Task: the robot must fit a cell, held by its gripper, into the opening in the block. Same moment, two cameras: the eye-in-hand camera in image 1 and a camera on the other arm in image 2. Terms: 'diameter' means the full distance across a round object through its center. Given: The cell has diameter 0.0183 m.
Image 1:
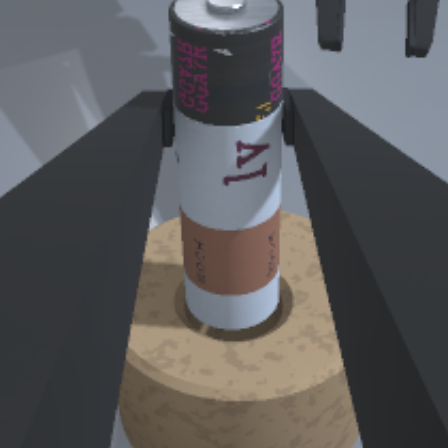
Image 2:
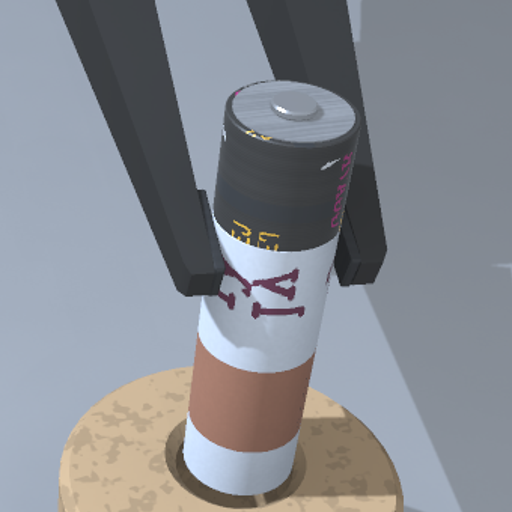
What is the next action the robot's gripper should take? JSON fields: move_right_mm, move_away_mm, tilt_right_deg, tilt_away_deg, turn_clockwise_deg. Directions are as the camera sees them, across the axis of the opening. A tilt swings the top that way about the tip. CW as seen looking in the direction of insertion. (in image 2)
{"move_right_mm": -0.4, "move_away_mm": 0.1, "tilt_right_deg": 0, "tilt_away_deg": 0, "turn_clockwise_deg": 0}
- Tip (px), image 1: (232, 297)
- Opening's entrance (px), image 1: (233, 299)
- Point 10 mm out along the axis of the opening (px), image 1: (232, 264)
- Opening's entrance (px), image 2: (235, 456)
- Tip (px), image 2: (237, 456)
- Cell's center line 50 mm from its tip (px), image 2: (278, 204)
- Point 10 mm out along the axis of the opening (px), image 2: (242, 412)
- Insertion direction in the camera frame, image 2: [-0.06, 0.78, 0.62]
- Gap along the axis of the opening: 0.2 mm
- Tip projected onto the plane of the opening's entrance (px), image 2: (237, 457)
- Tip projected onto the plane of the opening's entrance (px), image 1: (232, 298)
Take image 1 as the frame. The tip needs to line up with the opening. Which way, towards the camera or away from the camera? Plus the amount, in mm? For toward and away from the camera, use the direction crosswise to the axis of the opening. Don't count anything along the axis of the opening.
Towards, 0.3 mm
